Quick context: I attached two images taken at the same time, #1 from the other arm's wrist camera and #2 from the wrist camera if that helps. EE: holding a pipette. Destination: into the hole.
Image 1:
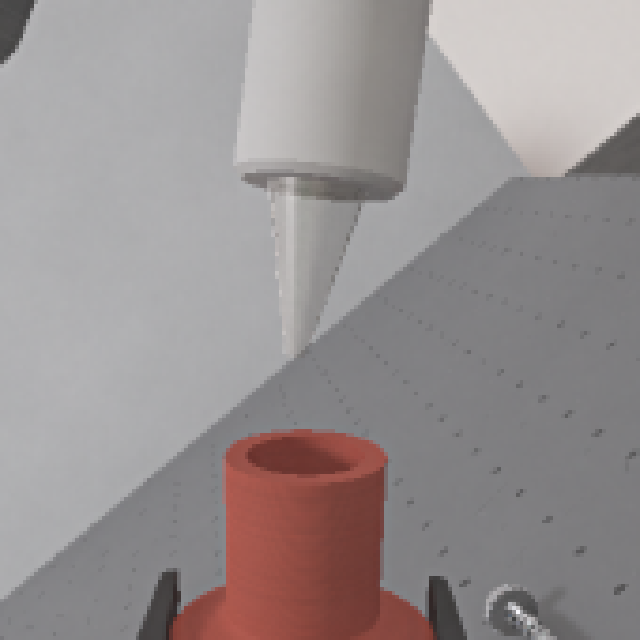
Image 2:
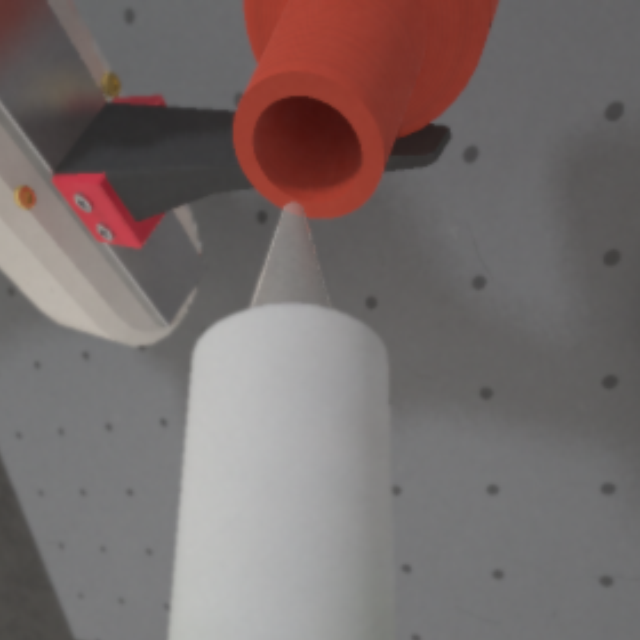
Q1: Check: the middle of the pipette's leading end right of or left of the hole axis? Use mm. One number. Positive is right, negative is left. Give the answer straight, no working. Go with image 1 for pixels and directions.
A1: -1.4
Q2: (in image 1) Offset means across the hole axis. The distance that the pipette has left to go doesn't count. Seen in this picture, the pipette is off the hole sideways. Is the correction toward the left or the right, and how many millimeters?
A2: Toward the right, 1.4 mm
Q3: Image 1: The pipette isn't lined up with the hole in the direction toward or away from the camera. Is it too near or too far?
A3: Too far
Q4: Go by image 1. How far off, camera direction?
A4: 2.6 mm too far from the camera.
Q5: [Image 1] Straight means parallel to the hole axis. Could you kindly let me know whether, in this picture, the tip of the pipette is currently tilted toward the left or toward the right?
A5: The tip is tilted toward the left.
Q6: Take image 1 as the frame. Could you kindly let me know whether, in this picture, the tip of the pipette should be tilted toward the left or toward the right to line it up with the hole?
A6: The tip should be tilted toward the right.
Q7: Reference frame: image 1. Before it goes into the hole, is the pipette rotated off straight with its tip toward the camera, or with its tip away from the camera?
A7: It's rotated with its tip toward the camera.
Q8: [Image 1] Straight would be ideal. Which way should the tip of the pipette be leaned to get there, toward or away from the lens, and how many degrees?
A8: Away from the lens, 15°
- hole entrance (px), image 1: [305, 455]
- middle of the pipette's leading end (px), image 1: [294, 356]
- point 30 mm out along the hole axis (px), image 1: [310, 184]
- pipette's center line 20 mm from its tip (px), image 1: [319, 176]
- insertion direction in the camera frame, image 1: [0.01, 0.92, 0.39]
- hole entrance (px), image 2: [306, 153]
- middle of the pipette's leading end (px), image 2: [293, 210]
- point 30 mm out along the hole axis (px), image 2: [219, 361]
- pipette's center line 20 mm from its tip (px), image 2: [288, 370]
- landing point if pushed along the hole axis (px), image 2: [322, 139]
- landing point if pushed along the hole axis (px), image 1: [293, 447]
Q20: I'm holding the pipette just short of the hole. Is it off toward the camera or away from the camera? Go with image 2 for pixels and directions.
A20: It's off toward the camera.
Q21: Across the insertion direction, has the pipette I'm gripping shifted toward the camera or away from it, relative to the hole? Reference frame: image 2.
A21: It has shifted toward the camera.
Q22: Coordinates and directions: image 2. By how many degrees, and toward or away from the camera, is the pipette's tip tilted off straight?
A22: 4 degrees, away from the camera.
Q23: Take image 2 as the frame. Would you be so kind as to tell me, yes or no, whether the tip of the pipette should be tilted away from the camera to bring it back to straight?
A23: No
